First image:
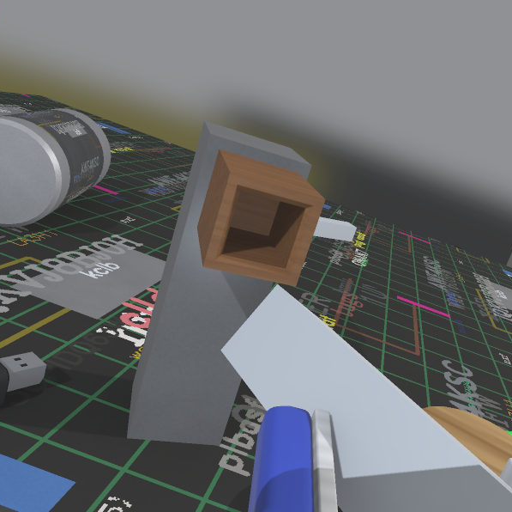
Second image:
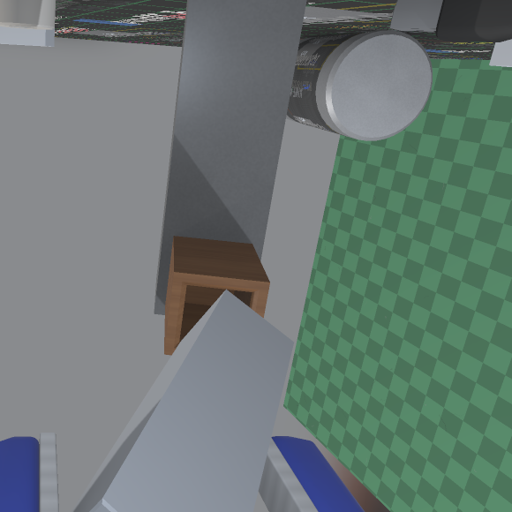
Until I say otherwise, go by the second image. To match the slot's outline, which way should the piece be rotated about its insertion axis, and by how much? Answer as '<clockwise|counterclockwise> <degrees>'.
counterclockwise 28
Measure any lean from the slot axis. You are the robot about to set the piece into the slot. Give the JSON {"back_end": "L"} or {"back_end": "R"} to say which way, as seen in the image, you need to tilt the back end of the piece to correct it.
{"back_end": "R"}
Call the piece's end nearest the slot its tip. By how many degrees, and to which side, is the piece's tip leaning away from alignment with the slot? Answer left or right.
17 degrees, right
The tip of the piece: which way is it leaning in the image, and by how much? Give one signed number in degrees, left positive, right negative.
-17°
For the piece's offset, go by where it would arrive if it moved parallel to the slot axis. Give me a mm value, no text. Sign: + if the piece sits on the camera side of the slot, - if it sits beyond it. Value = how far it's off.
9.3
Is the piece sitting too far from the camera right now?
No
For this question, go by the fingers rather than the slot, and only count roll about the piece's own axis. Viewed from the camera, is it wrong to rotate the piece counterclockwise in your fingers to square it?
No
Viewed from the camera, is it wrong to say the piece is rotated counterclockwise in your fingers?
Yes
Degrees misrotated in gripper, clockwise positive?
+28°
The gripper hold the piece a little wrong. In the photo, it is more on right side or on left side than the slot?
Right side
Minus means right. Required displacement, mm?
3.0 mm
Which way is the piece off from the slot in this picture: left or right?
right
